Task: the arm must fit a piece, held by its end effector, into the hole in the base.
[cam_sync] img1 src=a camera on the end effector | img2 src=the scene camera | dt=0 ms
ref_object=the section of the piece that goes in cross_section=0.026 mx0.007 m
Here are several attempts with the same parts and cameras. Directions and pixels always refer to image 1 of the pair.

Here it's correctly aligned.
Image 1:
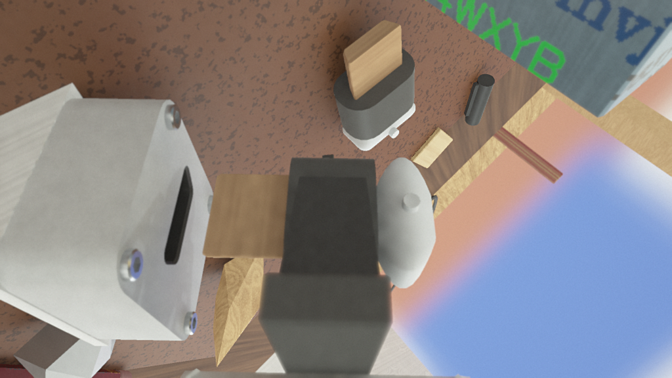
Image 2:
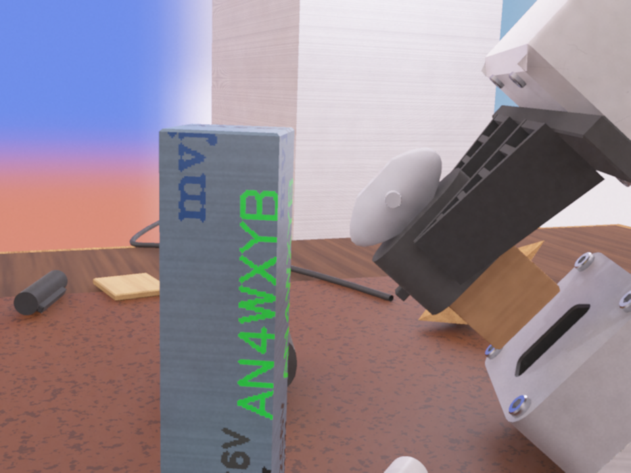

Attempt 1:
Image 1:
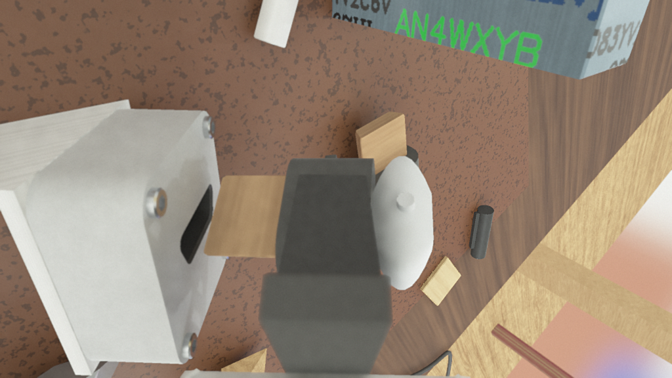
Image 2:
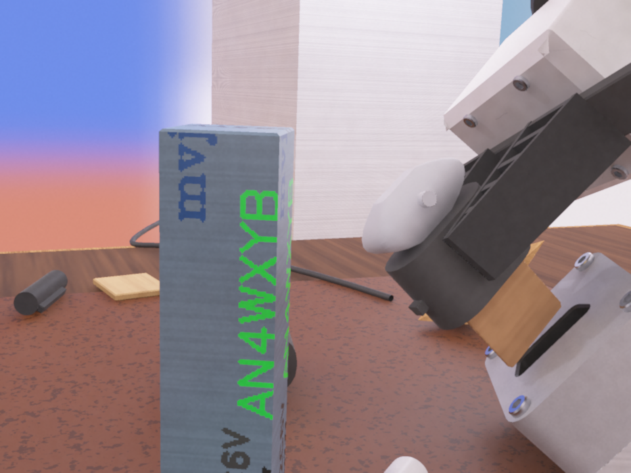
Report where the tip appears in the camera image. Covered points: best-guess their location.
x=217, y=218

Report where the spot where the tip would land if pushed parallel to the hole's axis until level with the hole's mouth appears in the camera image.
x=202, y=217

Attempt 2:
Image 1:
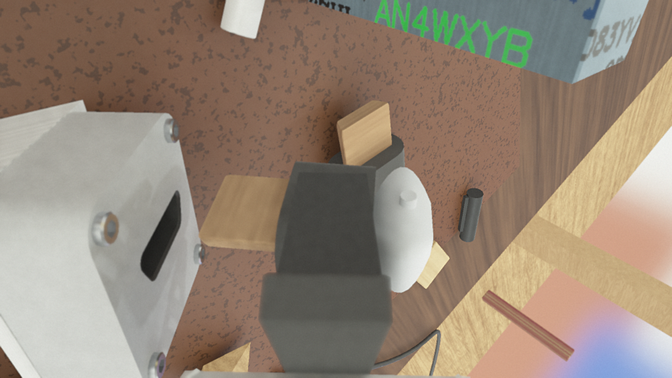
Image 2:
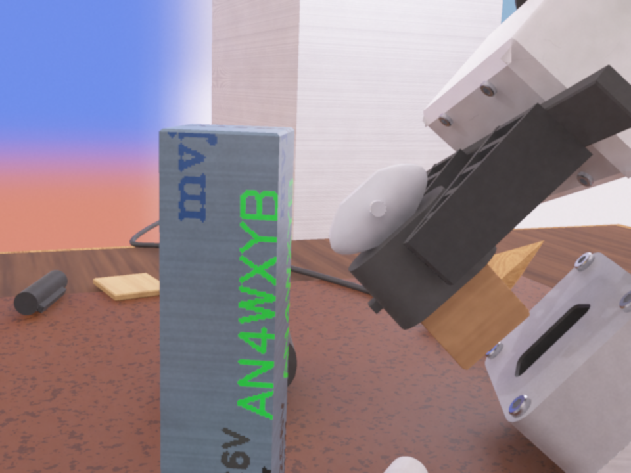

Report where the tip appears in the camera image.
x=215, y=211

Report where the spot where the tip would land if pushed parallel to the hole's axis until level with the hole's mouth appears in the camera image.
x=177, y=210
